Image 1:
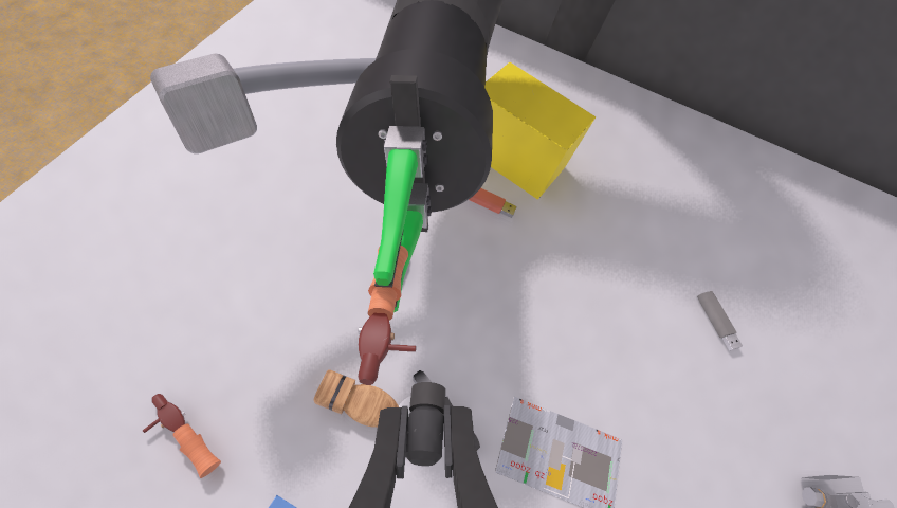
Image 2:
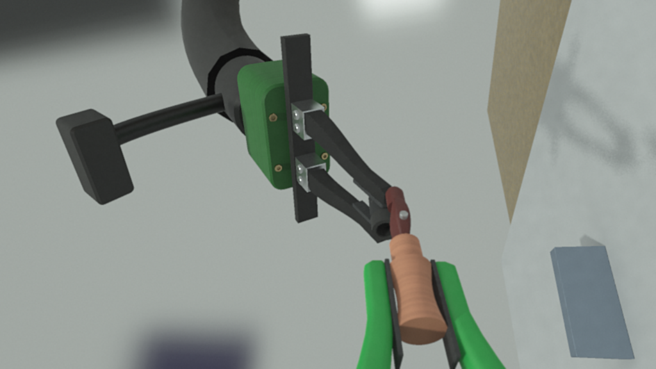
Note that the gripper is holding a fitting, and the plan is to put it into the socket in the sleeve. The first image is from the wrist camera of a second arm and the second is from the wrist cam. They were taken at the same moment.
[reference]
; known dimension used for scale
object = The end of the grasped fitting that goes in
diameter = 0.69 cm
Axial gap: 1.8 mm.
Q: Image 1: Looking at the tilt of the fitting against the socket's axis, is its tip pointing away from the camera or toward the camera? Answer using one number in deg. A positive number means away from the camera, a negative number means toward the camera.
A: 0
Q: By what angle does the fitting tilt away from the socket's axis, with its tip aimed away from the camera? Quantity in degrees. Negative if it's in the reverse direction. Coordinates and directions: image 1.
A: 0
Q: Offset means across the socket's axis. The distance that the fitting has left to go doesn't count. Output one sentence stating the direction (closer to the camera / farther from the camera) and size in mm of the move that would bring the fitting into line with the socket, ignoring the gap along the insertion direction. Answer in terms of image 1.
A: Move it 4 mm closer to the camera.
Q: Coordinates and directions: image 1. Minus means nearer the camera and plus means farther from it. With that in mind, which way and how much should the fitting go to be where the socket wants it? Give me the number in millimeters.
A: -4 mm
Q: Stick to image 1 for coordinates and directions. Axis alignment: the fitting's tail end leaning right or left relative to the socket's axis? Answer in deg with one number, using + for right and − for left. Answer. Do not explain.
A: 2
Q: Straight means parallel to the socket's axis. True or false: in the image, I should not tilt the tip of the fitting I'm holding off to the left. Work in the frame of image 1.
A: True
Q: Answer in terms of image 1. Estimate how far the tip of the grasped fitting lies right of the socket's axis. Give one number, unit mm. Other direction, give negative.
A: -22
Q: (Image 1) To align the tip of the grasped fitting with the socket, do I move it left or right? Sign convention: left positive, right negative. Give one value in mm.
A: -22
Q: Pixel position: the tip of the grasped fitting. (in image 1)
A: (366,382)
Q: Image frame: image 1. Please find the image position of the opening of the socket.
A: (428,389)
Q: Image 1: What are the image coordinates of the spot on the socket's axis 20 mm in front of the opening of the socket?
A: (433,337)
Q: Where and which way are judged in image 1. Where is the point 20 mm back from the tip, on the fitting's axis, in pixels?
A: (376,332)
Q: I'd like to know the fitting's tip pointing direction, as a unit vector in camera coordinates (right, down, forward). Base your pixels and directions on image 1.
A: [-0.08, 0.77, -0.64]
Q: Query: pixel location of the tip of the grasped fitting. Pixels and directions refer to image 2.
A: (393,191)
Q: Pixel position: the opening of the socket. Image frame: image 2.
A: (385,230)
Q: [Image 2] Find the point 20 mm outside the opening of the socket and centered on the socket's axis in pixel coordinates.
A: (391,266)
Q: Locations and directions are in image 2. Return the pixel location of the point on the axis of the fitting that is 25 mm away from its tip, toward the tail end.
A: (403,238)
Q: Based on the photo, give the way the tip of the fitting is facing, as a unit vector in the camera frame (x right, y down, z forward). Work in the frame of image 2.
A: [0.01, -0.61, 0.79]
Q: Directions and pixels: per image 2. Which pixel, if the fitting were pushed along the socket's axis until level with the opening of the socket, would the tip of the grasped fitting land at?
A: (393,188)
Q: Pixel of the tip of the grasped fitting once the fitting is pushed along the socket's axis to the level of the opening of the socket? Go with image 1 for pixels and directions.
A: (365,386)
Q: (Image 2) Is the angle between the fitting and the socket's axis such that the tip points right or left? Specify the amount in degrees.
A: 0 degrees
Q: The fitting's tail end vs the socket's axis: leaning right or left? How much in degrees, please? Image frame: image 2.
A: 0 degrees
